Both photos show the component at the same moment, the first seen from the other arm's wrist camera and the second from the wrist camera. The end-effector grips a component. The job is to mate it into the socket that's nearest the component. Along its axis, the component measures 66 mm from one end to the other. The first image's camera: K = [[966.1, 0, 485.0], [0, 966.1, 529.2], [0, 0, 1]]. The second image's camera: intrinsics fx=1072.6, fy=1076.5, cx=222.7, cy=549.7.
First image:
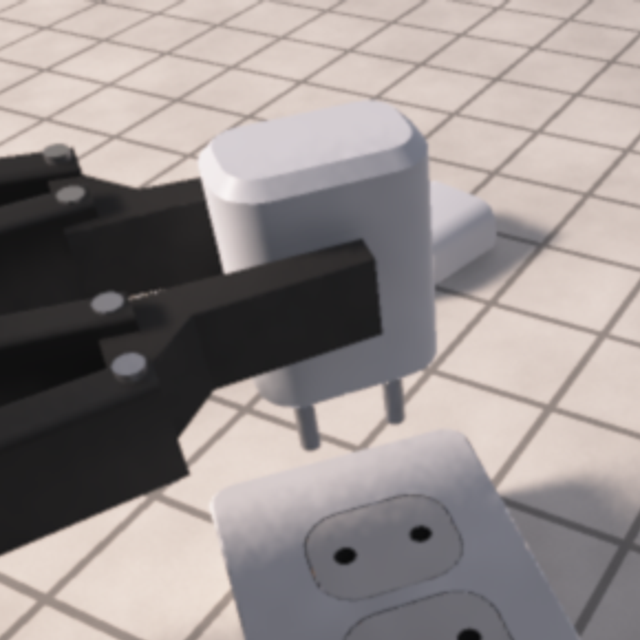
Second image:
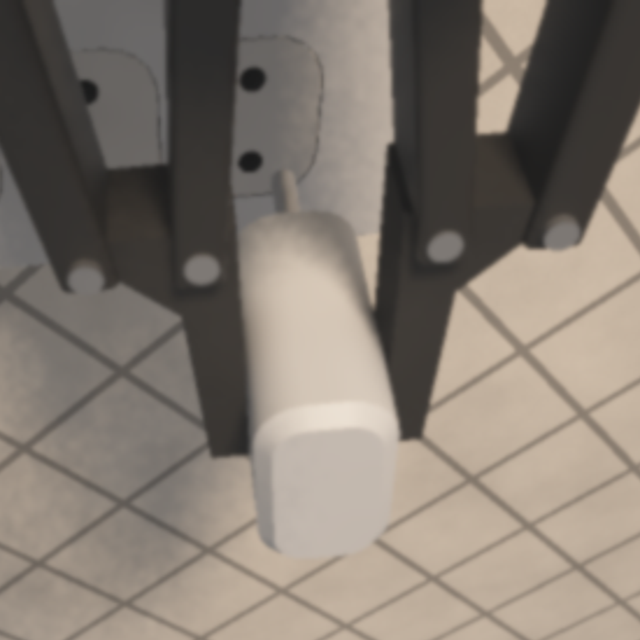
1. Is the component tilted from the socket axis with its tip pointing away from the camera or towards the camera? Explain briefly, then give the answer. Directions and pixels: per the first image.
If it were straight, the component would be seen about 49° from end-on
It's seen about 45° from end-on
Its tail end leans 49 - 45 = 4° towards the camera, so its tip points away from the camera
=> away
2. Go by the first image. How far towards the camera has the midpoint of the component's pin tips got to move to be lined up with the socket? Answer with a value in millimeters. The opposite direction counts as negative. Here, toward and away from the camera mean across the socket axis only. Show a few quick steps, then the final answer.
The first image: tip at [354, 432], socket at [383, 544]
The second image: tip at [283, 221], socket at [251, 122]
Let g be the gap along the axis, d the offset away from the first image's camera, and s the offset to the right in the first image
s ≈ -2.7 mm
In the first image it looks 24.6 mm out along the axis: 0.68 g + 0.74 d + 0.01 s = 24.6
In the second image it looks 0.8 mm across the axis (right is positive): 0.9 d - 0.43 s = 0.8
Solving: g = 36.7 mm, d = -0.4 mm
=> -0.4
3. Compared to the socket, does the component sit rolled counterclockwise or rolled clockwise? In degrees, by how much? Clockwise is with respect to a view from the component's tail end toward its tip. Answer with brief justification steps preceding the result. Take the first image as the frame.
Across its tip, its midline runs from [301, 448] to [404, 416]
Matched to the socket, that would run from [300, 446] to [405, 418]
So it's rolled about 4° counterclockwise
=> counterclockwise, 4 degrees
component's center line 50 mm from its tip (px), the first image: [324, 227]
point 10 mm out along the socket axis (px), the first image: [379, 516]
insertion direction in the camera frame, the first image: [0.02, 0.68, 0.73]
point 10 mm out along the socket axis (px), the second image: [259, 150]
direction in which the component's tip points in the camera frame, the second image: [-0.07, -0.81, 0.58]
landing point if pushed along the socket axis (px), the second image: [252, 110]
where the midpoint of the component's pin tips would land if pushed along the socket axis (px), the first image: [372, 547]
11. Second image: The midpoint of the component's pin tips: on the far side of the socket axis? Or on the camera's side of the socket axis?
camera's side
